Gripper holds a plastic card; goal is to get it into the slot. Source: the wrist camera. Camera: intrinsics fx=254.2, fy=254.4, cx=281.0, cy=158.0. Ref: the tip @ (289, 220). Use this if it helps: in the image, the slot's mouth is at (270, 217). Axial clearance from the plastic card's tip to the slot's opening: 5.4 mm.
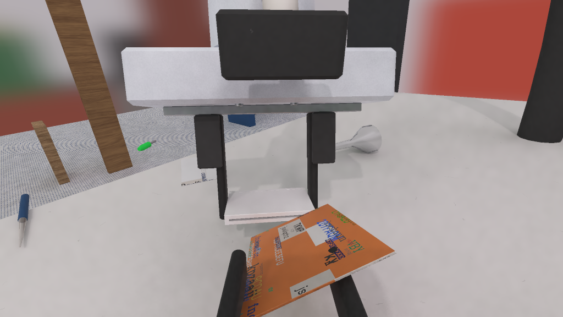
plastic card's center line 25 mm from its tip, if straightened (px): (296, 244)

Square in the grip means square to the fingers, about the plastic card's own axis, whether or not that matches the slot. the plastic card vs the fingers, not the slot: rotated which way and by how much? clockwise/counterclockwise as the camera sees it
counterclockwise, 21.8°
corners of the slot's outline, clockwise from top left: (230, 219), (309, 214), (309, 216), (230, 221)
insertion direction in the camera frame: [-0.10, -0.29, 0.95]

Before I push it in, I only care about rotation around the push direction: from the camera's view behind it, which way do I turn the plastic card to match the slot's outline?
Clockwise

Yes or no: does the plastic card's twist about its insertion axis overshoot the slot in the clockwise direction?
No
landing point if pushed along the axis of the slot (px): (288, 216)

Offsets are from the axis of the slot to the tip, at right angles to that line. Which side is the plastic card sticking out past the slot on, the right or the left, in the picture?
right

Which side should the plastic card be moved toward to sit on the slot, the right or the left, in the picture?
left

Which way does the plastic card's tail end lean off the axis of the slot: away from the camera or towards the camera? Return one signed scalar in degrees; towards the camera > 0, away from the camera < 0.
17.0

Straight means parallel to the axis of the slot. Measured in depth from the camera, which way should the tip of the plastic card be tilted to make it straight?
Toward the camera
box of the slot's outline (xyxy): [230, 214, 309, 221]
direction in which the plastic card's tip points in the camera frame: [-0.07, 0.00, 1.00]
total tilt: 17.0°
